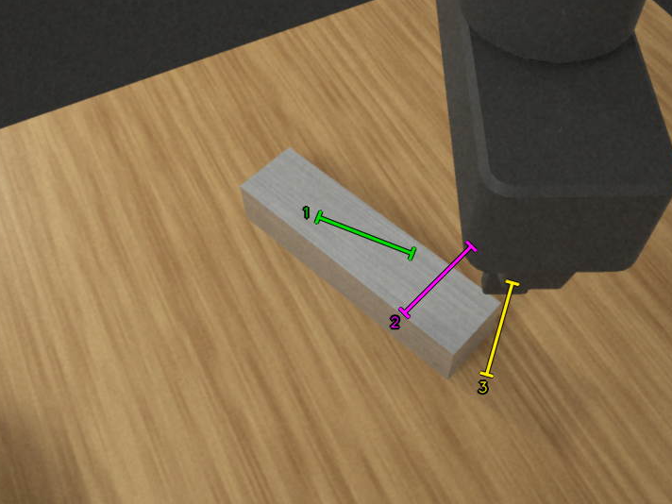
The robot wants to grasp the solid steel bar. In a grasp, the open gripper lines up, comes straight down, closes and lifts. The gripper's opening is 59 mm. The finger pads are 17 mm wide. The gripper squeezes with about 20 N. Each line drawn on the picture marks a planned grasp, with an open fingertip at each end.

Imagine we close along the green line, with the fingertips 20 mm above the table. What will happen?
A finger hits the solid steel bar on the way in.
